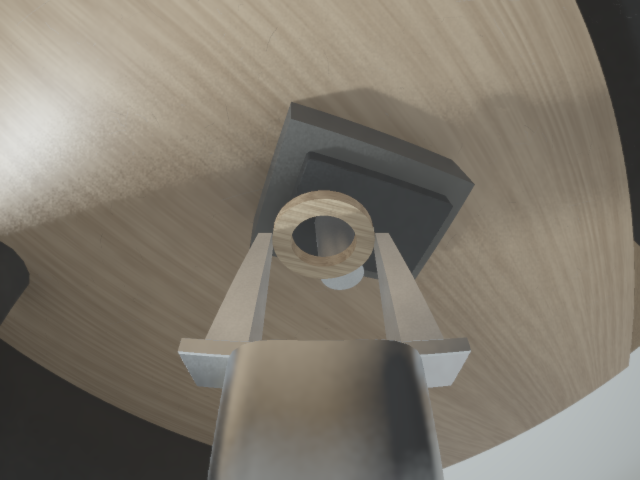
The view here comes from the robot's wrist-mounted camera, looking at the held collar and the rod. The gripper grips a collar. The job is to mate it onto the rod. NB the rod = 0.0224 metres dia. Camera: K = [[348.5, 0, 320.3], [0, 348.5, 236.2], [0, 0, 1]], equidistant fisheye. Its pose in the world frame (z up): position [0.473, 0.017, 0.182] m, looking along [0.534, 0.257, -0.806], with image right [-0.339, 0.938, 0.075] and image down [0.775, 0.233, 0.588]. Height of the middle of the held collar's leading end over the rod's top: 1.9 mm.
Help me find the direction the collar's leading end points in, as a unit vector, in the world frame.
[-0.06, 0.05, -1.00]

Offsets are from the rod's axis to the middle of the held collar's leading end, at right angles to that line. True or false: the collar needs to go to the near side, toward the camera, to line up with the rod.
False

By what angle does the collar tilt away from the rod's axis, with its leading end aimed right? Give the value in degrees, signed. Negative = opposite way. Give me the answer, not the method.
4

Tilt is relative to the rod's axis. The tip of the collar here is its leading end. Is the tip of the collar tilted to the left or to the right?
The tip is tilted to the right.

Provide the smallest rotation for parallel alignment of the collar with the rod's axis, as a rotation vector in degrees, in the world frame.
[-3, -3, 0]

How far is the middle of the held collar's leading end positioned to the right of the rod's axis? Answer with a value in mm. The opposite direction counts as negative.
-5.7

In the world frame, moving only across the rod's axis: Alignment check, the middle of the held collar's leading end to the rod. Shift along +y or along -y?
+y

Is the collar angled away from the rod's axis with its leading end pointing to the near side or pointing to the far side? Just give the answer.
Near side

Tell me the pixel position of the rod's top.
[342, 274]

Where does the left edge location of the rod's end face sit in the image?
[320, 277]

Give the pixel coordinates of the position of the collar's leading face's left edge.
[275, 238]

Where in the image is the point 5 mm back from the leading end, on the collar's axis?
[323, 239]

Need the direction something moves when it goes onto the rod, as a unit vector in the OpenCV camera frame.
[-0.07, -0.59, 0.81]

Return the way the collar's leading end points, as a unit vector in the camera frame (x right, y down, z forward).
[0.00, -0.62, 0.79]

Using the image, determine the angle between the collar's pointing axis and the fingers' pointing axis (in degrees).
1 deg

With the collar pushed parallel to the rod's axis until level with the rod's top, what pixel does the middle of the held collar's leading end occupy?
[323, 230]
